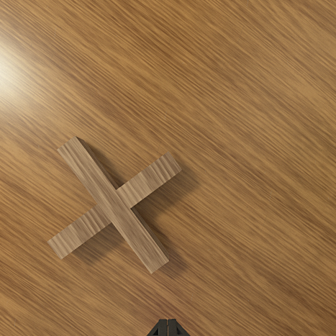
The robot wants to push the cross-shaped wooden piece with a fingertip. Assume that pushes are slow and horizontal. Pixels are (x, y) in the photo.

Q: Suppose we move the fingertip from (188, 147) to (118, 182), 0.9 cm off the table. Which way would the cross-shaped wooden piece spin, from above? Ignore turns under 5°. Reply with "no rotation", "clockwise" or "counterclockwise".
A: counterclockwise

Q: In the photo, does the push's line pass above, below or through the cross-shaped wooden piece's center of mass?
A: Above it

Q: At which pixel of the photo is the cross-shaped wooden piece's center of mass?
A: (116, 204)

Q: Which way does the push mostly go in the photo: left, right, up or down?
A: left
